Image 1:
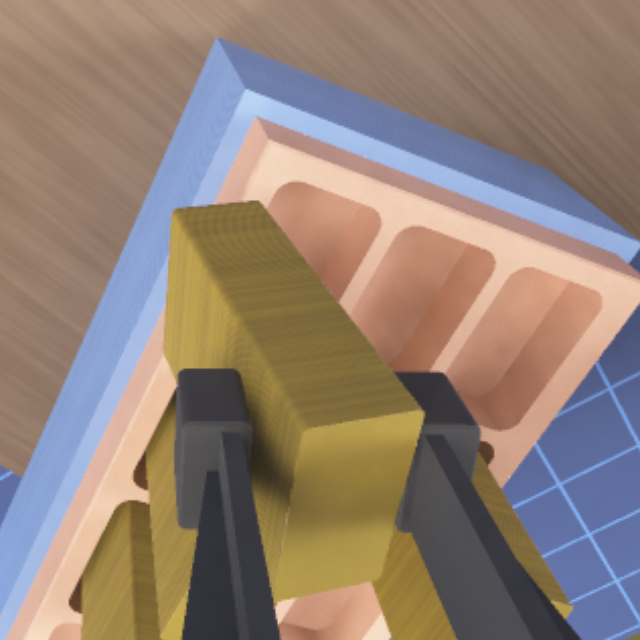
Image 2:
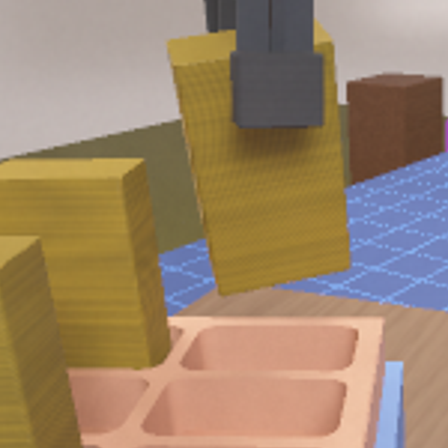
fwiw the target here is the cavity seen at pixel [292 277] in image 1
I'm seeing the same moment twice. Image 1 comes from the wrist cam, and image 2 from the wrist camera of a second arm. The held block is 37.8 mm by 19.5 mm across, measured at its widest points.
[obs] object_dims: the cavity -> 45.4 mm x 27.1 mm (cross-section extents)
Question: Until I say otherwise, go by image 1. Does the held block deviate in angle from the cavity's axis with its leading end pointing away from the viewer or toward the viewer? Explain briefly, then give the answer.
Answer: If it were straight, the held block would be seen about 30° from end-on
It's seen about 39° from end-on
Its back end leans 39 - 30 = 9° away from the viewer, so its leading end points toward the viewer
Answer: Toward
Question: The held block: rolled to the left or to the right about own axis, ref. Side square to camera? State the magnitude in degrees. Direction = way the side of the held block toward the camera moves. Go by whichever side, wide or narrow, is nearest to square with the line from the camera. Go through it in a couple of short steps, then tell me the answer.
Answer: Across its leading end, its midline runs from (166, 285) to (252, 275)
Square to the camera, that would run from (170, 303) to (249, 257)
So it's rolled about 29° to the right
Answer: Right, 29°
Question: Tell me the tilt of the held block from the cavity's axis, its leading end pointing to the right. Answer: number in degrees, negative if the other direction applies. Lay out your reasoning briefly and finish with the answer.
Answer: Leading end at (210, 280)
50 mm back along its center line: (306, 445)
If it were straight, that would be at (248, 431)
The difference has a component of 49.2 px to the right
At about 6.09 px/mm, that's 49.2 / 6.09 = 8.1 mm
Its back end leans asin(8.1 / 50) = 9° that way, so its leading end points to the left
Answer: -9
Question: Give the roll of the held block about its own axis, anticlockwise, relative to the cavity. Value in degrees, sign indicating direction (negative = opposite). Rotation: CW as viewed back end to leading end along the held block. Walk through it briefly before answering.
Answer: Across its leading end, its midline runs from (166, 285) to (252, 275)
Matched to the cavity, that would run from (170, 271) to (248, 288)
So it's rolled about 21° anticlockwise
Answer: 21
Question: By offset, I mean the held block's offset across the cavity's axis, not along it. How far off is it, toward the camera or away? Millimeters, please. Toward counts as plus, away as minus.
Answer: +14.9 mm
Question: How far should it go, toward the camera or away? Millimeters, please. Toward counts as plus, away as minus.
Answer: -14.9 mm
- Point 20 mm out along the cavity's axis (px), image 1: (312, 322)
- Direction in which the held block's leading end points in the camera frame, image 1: [-0.25, -0.50, 0.83]
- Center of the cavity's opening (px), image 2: (271, 347)
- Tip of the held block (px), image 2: (279, 265)
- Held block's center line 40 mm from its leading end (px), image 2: (261, 135)
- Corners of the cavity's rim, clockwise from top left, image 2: (202, 325), (360, 326), (351, 371), (174, 369)
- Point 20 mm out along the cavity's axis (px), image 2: (265, 277)
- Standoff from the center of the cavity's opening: 14.6 mm
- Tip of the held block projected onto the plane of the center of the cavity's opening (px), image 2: (283, 312)
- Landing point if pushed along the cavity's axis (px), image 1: (202, 249)
